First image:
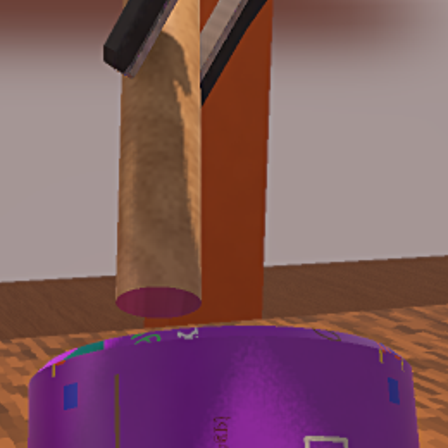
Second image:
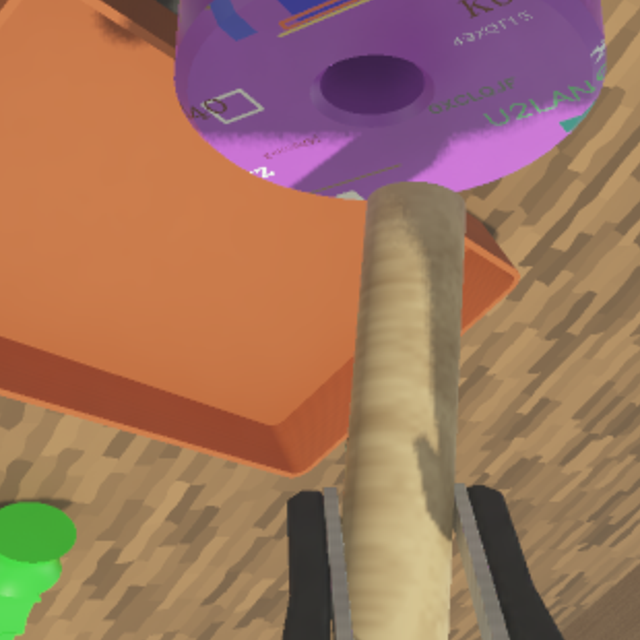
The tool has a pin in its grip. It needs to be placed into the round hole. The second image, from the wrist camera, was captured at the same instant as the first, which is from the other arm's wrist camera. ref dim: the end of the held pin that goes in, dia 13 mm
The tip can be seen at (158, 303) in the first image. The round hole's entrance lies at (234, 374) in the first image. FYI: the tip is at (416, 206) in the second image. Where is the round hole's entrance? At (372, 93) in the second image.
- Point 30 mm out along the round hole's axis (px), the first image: (225, 188)
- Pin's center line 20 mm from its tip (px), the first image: (159, 185)
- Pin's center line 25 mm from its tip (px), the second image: (405, 384)
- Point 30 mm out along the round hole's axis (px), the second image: (374, 307)
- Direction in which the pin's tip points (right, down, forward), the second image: [0.10, -0.92, 0.38]
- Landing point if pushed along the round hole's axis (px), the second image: (414, 133)
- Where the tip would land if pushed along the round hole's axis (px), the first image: (160, 375)
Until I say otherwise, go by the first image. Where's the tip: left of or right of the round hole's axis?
Left
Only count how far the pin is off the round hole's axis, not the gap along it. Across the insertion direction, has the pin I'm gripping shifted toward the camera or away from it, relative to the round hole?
It has shifted toward the camera.
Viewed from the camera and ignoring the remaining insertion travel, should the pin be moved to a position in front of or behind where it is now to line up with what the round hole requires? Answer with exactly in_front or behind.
behind
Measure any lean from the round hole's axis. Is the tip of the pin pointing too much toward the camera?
Yes
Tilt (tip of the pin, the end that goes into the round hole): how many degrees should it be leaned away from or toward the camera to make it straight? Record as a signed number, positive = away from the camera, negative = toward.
4.0°
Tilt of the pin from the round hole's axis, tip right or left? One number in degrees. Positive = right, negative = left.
-1.8
